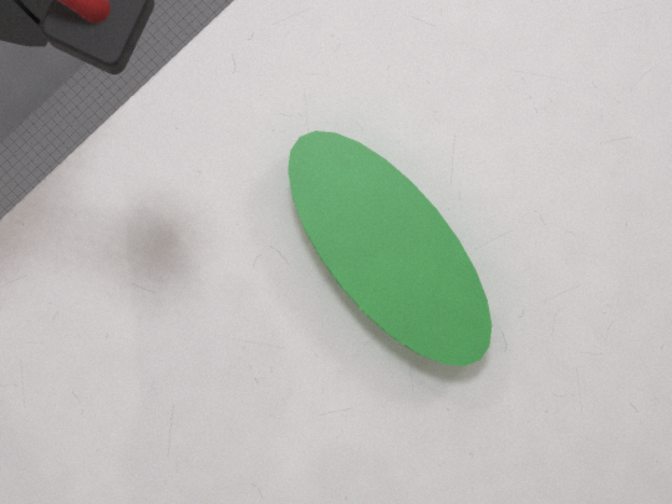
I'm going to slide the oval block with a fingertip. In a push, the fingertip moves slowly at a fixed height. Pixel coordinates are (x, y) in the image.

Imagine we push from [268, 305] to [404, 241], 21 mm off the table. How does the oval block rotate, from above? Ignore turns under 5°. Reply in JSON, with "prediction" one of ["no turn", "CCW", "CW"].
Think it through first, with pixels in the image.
In the image, it goes mostly right.
The center of mass is at [387, 249].
The push's line passes through the center of mass.
Pushing right, through the center of mass, slides it with almost no turn.
Answer: {"prediction": "no turn"}
